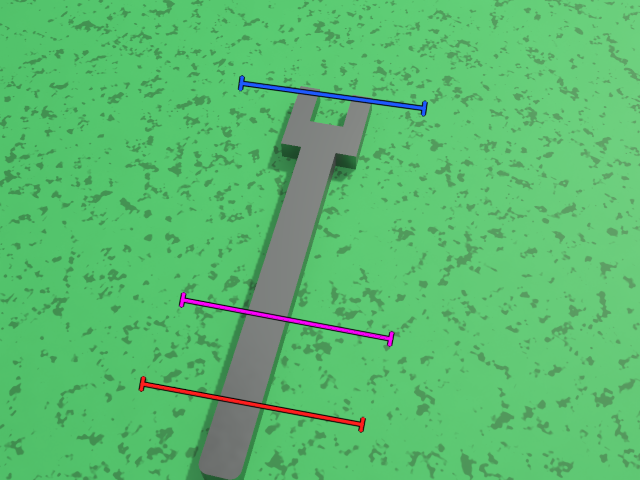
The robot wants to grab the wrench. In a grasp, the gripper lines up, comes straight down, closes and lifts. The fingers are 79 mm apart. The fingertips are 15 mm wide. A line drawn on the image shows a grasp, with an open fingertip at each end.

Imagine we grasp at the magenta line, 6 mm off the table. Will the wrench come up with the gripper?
Yes.
